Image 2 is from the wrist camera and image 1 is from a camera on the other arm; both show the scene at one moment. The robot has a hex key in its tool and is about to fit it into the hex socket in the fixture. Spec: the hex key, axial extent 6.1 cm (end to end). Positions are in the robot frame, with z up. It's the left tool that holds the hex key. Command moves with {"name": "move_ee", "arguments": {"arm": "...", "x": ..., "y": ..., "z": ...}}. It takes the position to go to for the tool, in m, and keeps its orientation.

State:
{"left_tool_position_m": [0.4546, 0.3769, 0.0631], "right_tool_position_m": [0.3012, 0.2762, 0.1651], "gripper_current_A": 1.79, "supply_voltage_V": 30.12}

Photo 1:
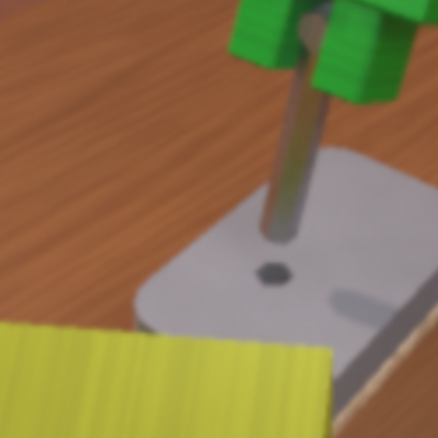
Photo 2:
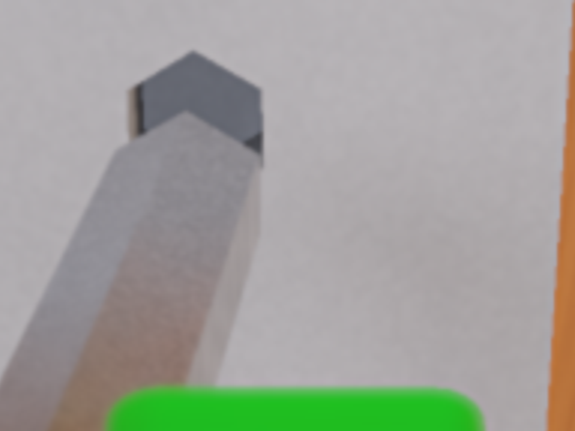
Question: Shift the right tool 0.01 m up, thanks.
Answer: {"name": "move_ee", "arguments": {"arm": "right", "x": 0.3012, "y": 0.2762, "z": 0.1751}}
